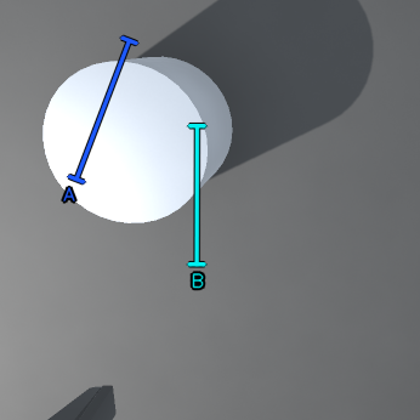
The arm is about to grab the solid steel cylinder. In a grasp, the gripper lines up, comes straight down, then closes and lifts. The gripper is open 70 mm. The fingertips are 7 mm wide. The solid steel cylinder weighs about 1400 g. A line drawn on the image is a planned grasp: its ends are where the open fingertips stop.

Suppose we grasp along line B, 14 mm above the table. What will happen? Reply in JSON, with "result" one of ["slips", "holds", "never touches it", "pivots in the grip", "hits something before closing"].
{"result": "hits something before closing"}
